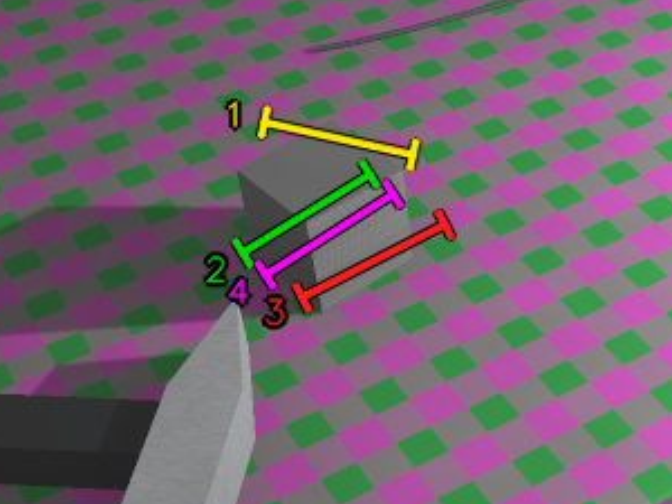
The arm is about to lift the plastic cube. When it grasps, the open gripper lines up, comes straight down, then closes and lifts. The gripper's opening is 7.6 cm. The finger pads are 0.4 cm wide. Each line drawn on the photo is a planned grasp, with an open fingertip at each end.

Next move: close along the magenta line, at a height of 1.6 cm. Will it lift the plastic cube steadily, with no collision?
Yes
